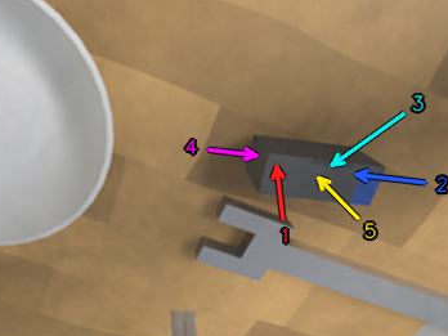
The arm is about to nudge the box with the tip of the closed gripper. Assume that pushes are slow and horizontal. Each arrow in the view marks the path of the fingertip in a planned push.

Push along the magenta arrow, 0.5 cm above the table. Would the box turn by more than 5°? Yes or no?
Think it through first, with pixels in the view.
The push goes from [209, 149] to [255, 155].
In the view, it goes mostly right.
The center of mass is at [309, 168]. Projected to the push's height, it's at [301, 161].
The push's line passes through the center of mass.
Pushing right, through the center of mass, slides it with almost no turn.
Answer: No
